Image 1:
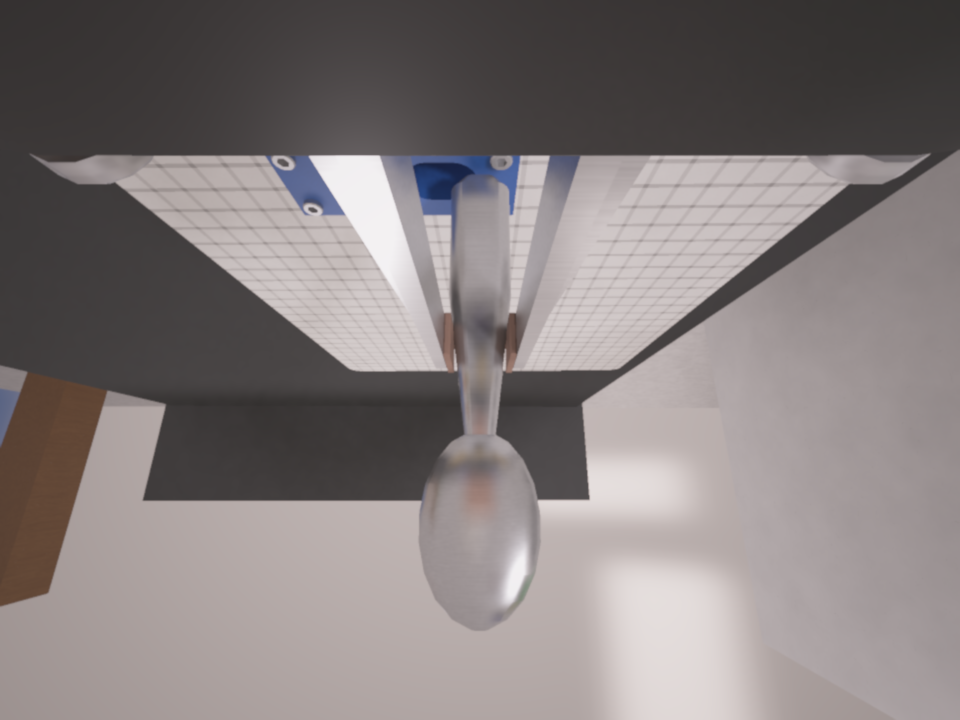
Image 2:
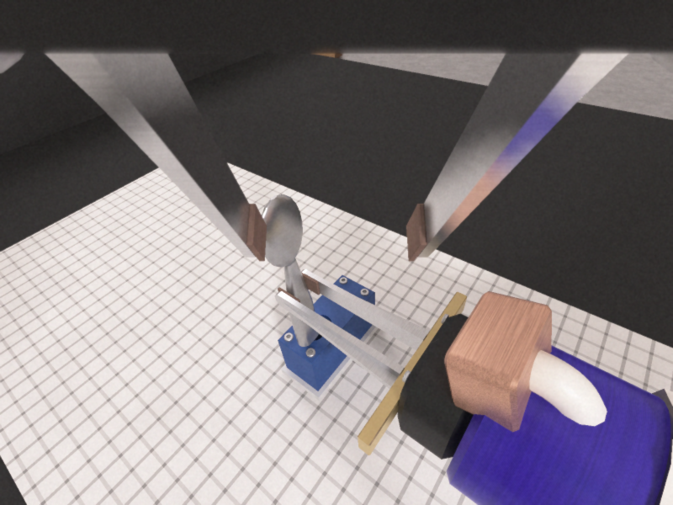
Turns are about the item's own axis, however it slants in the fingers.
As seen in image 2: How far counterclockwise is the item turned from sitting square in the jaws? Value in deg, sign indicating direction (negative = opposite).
0
